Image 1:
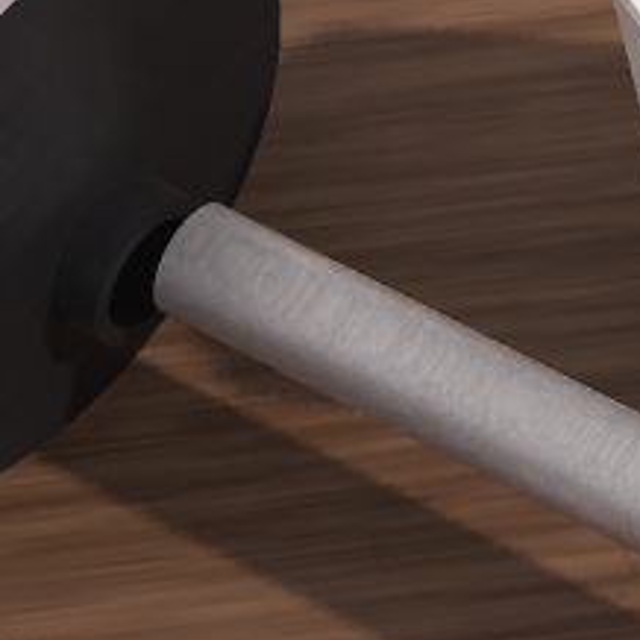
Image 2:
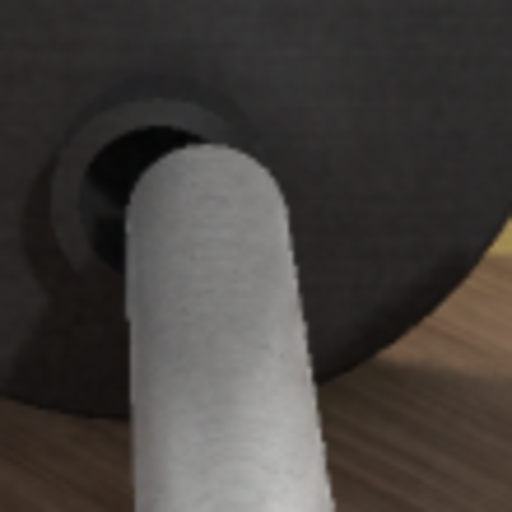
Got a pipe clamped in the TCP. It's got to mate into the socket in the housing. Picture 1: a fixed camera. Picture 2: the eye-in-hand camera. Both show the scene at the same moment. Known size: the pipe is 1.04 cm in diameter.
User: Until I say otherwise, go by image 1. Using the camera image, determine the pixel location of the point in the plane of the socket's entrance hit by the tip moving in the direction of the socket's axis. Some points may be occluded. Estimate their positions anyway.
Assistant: [175, 248]

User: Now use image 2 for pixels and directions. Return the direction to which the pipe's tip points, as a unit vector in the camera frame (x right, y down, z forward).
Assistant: [-0.06, -0.55, 0.84]

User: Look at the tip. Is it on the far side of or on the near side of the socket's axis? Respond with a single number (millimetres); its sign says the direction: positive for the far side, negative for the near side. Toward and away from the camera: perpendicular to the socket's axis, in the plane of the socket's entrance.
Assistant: 0.1

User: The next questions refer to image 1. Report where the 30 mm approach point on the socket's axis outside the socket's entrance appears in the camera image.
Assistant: [432, 438]

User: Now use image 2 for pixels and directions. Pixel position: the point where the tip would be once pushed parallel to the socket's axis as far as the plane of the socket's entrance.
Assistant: [207, 213]

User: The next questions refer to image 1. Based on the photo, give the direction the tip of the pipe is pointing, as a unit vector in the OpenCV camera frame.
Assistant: [-0.89, -0.40, 0.24]

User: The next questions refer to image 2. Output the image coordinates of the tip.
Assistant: [206, 223]

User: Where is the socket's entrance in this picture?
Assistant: [160, 206]

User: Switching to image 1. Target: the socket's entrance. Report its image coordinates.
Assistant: [151, 273]

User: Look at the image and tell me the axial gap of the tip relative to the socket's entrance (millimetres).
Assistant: 1.7 mm

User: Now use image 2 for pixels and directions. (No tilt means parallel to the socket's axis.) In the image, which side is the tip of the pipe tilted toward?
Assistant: Left

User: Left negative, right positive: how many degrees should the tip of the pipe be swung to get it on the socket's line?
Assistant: 3°

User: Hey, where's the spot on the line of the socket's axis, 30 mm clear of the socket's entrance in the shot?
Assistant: [139, 392]

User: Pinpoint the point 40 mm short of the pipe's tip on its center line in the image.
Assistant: [231, 489]

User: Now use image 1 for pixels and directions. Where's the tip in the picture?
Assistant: [191, 257]

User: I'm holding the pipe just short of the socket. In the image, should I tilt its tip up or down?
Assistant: Up

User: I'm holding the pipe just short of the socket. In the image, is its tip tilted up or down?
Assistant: Down
